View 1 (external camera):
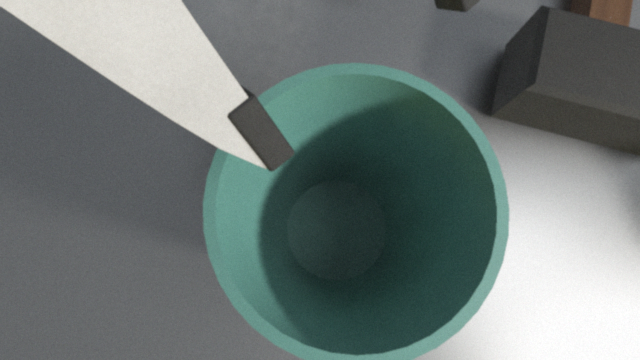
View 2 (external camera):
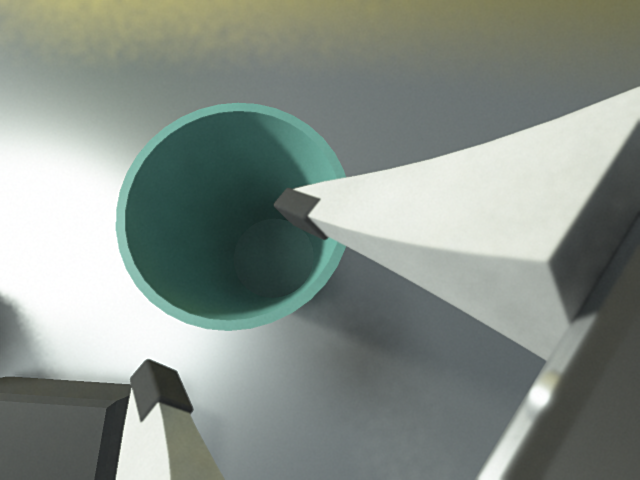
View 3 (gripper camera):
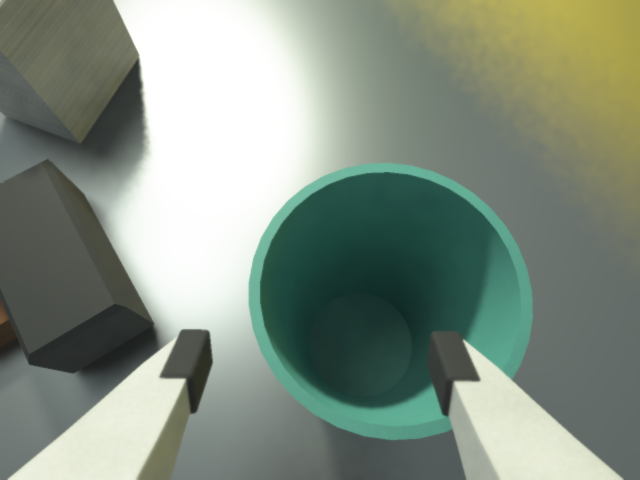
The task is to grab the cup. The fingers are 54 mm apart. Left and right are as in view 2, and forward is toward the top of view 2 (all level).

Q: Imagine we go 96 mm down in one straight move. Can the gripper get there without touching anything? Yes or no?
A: No
